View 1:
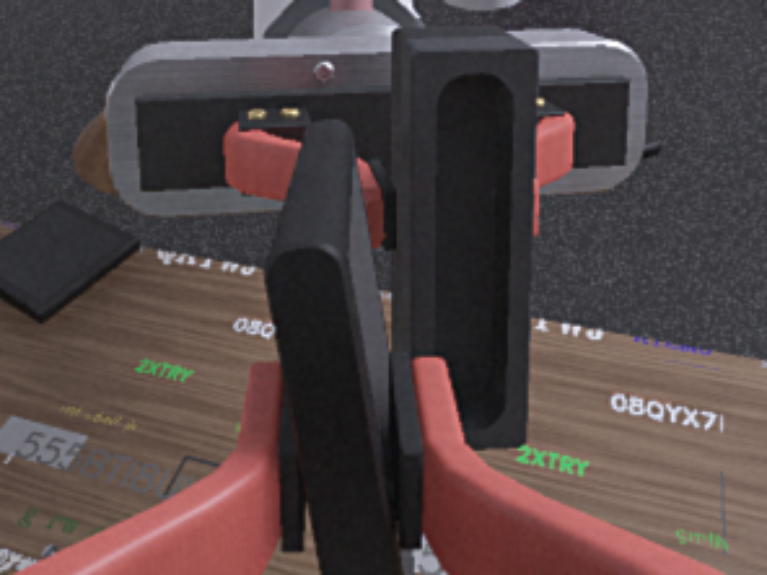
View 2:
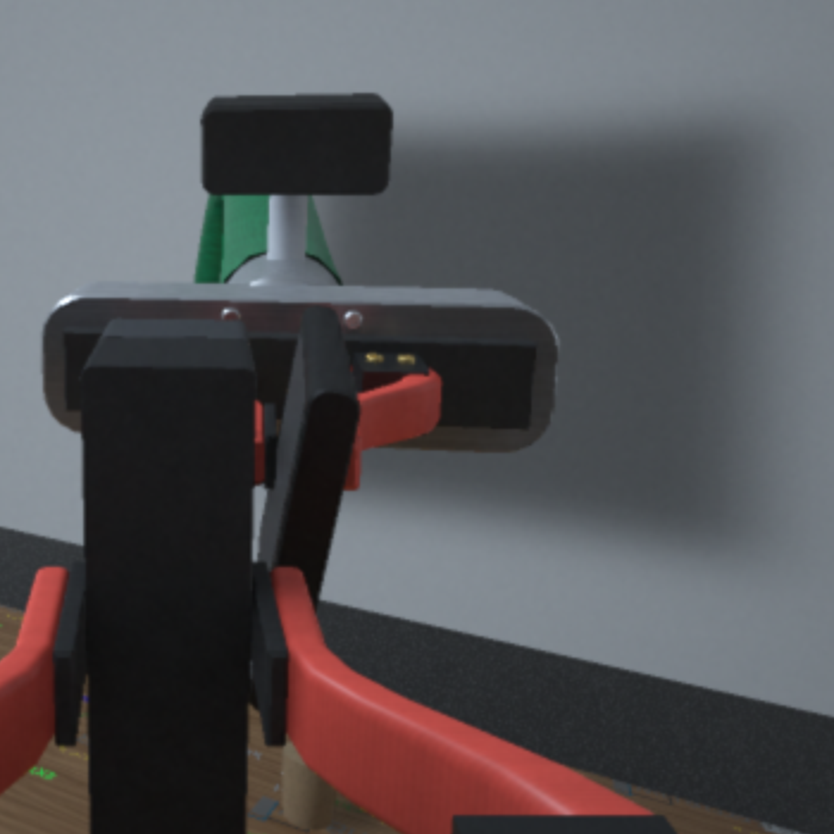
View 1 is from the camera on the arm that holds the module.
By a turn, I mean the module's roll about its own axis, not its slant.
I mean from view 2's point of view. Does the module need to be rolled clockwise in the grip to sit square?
No
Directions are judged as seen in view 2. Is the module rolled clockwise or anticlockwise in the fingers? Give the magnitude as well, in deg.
Clockwise, 8.7°
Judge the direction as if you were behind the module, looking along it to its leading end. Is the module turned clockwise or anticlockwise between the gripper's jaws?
Anticlockwise
